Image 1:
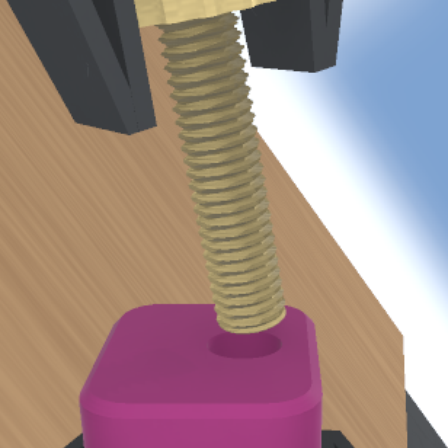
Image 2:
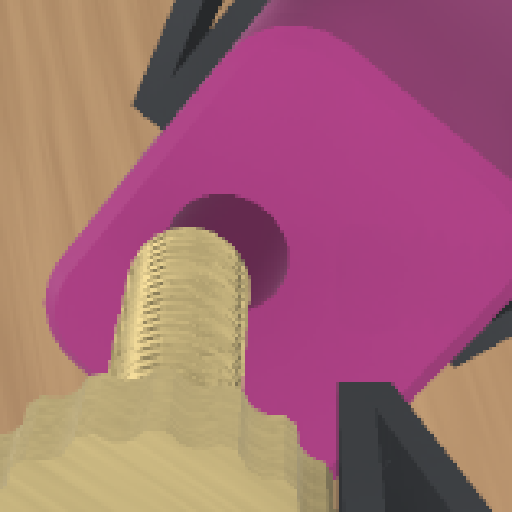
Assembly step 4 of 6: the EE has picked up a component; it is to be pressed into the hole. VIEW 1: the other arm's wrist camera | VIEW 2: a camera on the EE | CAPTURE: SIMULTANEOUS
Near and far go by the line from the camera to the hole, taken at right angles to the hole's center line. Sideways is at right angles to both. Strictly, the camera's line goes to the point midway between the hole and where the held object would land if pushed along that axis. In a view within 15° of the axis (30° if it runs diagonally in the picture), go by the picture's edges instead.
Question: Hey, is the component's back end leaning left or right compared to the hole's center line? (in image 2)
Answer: right
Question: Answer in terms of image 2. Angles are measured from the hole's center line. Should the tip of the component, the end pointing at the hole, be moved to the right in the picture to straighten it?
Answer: Yes
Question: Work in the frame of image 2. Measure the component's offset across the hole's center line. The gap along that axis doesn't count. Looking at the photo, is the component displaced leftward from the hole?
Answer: Yes
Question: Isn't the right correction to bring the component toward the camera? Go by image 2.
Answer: Yes
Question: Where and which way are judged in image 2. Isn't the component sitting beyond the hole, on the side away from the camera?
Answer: Yes
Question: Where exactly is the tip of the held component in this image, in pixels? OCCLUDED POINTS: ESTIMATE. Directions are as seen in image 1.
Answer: (252, 318)
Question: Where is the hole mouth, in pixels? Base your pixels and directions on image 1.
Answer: (244, 344)
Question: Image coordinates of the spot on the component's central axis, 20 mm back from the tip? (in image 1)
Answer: (231, 204)
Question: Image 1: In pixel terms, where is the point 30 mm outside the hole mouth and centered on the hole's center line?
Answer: (241, 159)
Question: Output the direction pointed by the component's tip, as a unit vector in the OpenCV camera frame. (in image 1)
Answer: [0.15, 0.84, 0.52]
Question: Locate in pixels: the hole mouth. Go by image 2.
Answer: (226, 253)
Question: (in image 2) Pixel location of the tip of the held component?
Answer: (189, 280)
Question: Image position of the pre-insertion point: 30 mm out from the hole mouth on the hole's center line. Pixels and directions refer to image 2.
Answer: (147, 386)
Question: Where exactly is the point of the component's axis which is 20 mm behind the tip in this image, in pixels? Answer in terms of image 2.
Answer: (177, 370)
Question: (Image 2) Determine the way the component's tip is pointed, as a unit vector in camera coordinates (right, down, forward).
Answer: [-0.01, -0.44, 0.90]
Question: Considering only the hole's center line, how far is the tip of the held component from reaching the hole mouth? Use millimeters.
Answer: 3.4 mm
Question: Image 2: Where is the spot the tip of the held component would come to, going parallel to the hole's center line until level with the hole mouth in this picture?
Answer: (197, 267)
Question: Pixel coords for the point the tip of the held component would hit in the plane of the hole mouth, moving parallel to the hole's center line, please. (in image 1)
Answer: (252, 337)
